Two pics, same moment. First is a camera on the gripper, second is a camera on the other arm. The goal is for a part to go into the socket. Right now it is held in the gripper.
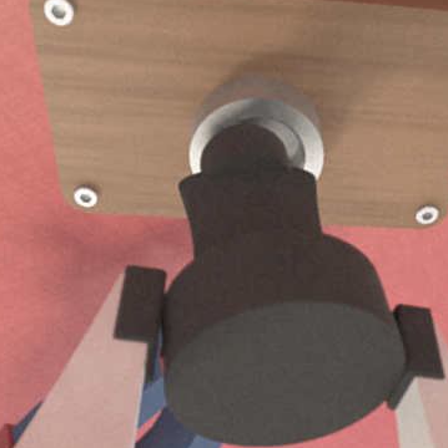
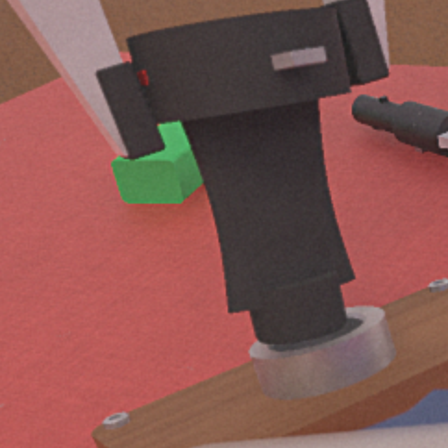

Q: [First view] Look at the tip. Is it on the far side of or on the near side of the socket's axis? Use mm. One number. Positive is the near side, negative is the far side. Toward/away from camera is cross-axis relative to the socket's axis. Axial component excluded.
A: 0.5
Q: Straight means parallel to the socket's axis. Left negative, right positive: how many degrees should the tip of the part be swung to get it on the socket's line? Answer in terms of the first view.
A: 6°
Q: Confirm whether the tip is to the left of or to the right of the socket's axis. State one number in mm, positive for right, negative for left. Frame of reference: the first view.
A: -2.7
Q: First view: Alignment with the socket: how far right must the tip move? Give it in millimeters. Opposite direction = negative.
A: 2.7
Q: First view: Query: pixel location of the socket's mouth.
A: (257, 159)
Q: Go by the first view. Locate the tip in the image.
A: (243, 161)
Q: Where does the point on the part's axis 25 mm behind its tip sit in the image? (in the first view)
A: (259, 244)
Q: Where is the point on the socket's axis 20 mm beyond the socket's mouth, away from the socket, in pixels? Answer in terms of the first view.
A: (259, 223)
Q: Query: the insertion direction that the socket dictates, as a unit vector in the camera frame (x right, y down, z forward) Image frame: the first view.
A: [-0.05, -0.77, 0.64]
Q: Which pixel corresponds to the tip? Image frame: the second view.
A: (302, 331)
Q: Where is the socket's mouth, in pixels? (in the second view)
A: (317, 331)
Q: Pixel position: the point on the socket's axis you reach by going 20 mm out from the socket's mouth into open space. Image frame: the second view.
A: (284, 232)
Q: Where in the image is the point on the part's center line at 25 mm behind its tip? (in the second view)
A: (273, 202)
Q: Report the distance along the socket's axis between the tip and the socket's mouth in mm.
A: 1.0 mm
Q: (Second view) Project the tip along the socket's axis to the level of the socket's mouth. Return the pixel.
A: (304, 336)
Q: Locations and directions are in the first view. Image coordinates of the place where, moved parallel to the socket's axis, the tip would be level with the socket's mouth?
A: (243, 158)
